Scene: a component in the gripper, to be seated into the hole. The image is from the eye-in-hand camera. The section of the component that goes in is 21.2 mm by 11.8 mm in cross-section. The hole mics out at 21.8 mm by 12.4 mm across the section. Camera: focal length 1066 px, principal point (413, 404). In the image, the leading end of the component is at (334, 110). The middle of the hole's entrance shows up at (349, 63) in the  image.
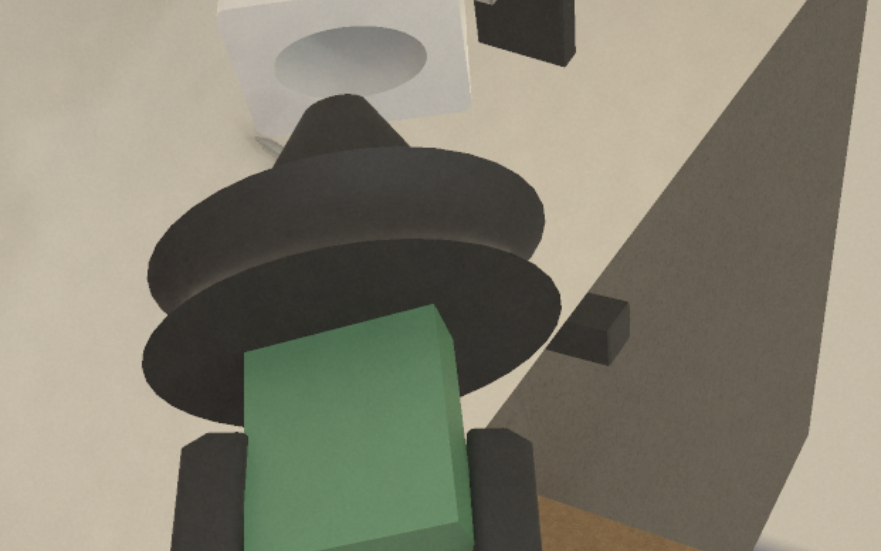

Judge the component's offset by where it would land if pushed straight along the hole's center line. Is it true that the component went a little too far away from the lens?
Yes

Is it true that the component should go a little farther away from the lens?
No

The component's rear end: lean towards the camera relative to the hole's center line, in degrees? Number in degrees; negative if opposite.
0

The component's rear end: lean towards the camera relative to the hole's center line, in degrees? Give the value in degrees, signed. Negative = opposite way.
0

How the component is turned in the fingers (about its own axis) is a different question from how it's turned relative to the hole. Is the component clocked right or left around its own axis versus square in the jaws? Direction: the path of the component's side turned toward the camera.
left

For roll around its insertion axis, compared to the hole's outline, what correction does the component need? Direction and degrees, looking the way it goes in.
Clockwise 9°

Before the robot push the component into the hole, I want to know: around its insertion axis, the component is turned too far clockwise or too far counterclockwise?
Too far counterclockwise

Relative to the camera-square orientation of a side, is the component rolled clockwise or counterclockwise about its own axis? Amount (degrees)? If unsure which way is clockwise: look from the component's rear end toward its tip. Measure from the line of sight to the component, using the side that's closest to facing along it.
19° counterclockwise

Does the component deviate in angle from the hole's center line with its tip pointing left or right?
left

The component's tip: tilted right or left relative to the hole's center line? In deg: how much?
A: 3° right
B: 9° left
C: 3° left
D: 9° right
C

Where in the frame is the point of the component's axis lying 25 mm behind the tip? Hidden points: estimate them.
(343, 253)

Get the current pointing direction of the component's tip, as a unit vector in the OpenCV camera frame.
[-0.08, -0.85, 0.51]

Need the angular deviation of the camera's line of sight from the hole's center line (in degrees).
41

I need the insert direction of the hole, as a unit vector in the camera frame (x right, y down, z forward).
[-0.02, -0.85, 0.53]

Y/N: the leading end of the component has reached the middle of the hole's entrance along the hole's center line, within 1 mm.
no

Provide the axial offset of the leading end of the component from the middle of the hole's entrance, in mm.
8.4

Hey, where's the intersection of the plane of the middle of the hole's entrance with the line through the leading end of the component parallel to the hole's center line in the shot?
(336, 68)
